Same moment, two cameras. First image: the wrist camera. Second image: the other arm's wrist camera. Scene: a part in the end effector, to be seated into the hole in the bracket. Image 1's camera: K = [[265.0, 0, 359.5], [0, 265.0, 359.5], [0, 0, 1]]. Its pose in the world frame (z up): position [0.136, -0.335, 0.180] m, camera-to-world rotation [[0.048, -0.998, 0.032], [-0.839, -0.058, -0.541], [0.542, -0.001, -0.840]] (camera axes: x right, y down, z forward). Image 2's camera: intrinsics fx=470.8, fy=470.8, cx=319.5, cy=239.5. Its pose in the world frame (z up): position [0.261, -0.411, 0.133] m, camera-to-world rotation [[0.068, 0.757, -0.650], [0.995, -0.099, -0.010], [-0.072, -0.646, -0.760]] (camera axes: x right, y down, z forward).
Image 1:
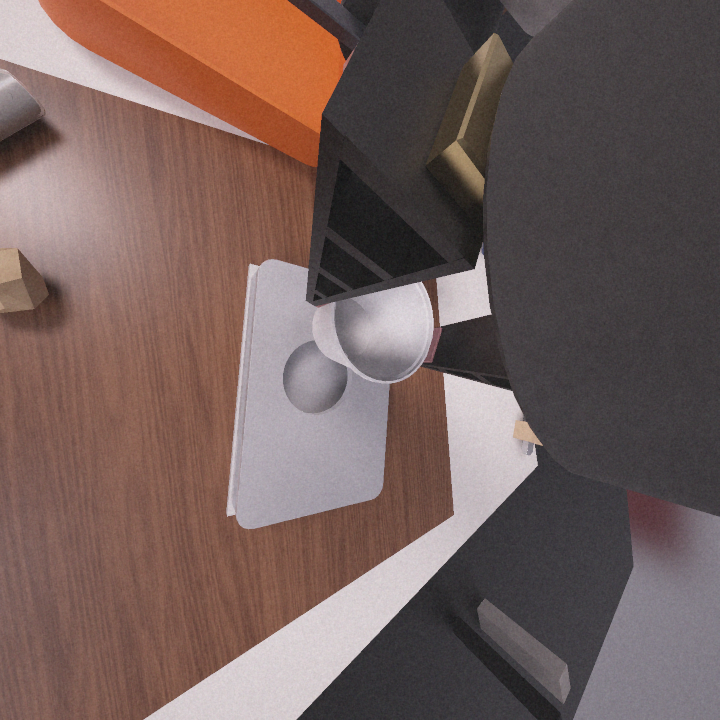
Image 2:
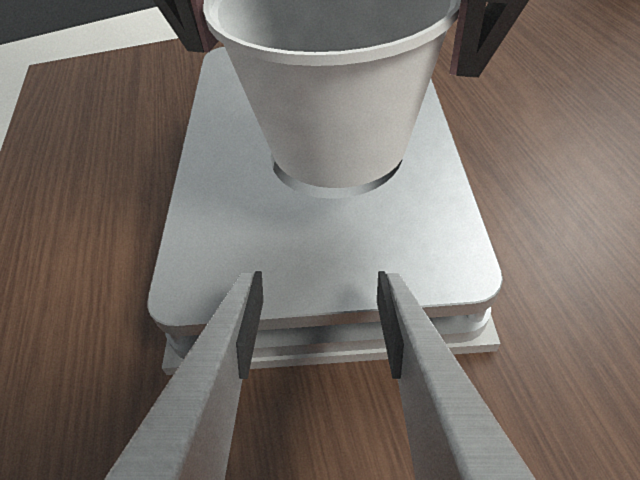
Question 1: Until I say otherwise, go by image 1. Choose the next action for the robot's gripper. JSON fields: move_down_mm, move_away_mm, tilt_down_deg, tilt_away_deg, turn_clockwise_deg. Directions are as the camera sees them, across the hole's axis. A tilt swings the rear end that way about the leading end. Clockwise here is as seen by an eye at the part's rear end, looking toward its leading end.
{"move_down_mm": 27.7, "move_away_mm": -3.6, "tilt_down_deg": 0, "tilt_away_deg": 0, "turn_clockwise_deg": 0}
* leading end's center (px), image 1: [343, 328]
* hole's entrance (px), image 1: [320, 377]
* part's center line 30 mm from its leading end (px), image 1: [375, 322]
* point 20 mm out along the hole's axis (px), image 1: [334, 379]
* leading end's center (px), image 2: [338, 141]
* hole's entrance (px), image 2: [336, 151]
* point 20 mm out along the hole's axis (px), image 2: [333, 102]
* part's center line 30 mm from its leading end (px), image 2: [334, 34]
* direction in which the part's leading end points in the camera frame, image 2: [0.07, 0.65, 0.76]
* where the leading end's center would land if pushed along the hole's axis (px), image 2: [342, 208]
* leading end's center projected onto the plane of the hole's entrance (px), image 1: [323, 333]
